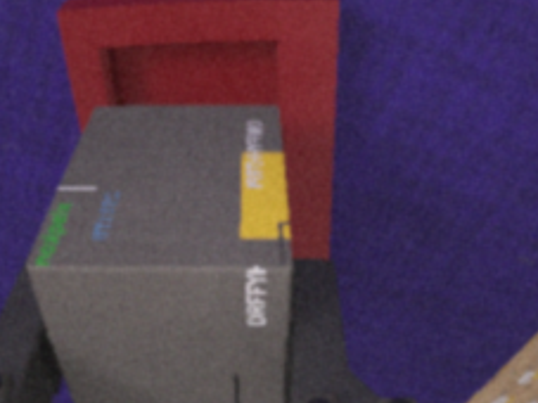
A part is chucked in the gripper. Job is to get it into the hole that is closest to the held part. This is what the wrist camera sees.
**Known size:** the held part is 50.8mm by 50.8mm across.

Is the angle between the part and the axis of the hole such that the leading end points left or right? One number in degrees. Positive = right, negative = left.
-2
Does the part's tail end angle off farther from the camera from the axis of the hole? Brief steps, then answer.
If it were straight, the part would be seen about 38° from end-on
It's seen about 34° from end-on
Its tail end leans 38 - 34 = 4° closer to the camera, so its leading end points farther from the camera
Answer: No
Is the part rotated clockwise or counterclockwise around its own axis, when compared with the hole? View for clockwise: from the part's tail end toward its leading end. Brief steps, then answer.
Across its leading end, its midline runs from (108, 181) to (274, 181)
Matched to the hole, that would run from (109, 185) to (274, 178)
So it's rolled about 3° clockwise
Answer: Clockwise
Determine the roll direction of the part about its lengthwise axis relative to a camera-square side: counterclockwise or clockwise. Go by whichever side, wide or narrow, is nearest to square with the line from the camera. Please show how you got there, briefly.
Across its leading end, its midline runs from (108, 181) to (274, 181)
Square to the camera, that would run from (108, 169) to (272, 193)
So it's rolled about 10° counterclockwise
Answer: Counterclockwise
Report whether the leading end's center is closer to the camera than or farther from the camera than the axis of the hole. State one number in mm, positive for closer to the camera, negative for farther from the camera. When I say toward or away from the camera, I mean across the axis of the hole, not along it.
-7.0
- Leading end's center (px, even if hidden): (190, 181)
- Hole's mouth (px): (196, 123)
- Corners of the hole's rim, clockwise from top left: (104, 53), (277, 46), (280, 187), (130, 190)
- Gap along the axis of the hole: 20.9 mm
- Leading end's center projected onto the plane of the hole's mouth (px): (198, 142)
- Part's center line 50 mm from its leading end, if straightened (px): (166, 309)
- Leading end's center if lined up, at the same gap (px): (188, 161)
